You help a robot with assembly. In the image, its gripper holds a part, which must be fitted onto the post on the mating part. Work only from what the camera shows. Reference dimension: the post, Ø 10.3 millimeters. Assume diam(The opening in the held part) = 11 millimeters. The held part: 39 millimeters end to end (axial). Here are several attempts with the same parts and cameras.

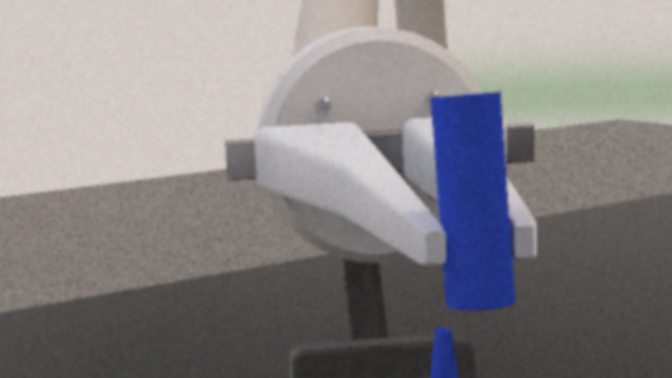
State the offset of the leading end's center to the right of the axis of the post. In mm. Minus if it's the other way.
7.0

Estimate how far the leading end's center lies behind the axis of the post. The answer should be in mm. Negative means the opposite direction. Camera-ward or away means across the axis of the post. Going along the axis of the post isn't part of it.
1.6

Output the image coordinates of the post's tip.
(443, 330)

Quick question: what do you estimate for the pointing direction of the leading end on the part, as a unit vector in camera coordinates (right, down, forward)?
[0.09, 0.99, 0.10]

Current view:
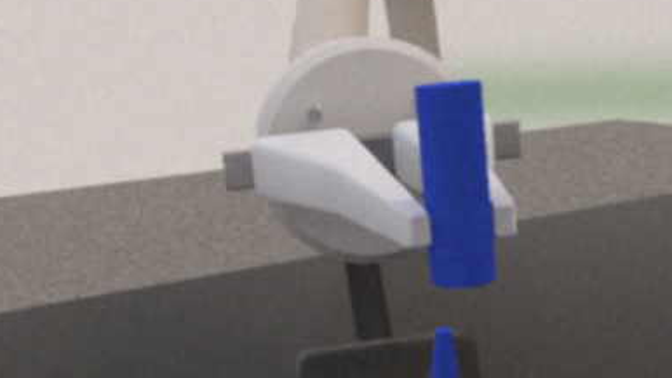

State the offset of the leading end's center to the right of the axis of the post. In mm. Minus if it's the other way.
4.1

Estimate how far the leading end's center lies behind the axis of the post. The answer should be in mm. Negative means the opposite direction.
13.3

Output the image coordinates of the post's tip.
(443, 330)

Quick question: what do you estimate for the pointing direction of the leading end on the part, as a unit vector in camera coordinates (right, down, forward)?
[0.10, 0.98, 0.17]

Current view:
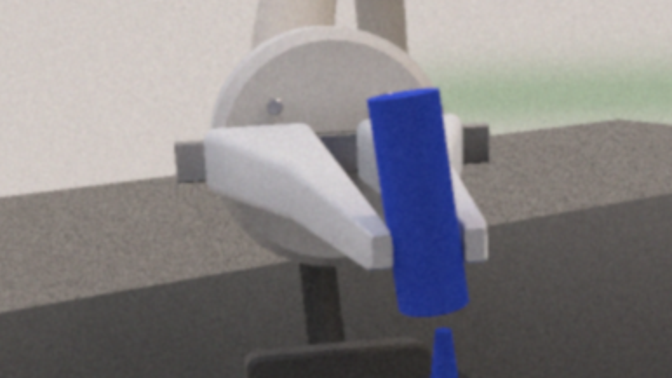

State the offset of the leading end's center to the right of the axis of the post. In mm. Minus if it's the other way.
-1.6

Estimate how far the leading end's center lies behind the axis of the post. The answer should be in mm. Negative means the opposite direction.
-4.0

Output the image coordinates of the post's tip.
(443, 330)

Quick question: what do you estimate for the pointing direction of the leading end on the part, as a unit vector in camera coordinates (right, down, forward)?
[0.16, 0.97, 0.18]

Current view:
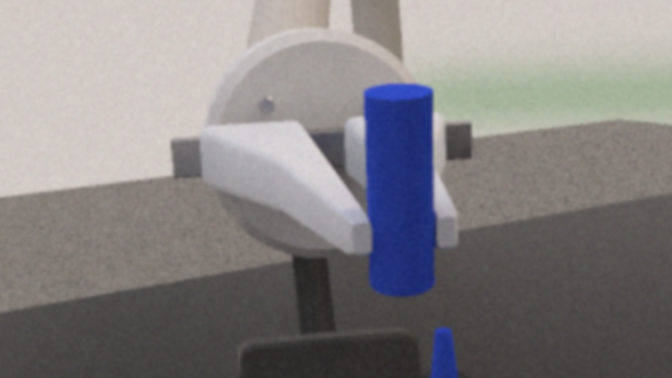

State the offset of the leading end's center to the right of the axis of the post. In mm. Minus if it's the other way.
-7.6

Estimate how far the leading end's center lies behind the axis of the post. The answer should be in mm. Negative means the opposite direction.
11.5

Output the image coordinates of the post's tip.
(443, 330)

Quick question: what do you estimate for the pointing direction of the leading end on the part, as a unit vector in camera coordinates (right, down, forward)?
[0.05, 0.94, 0.34]
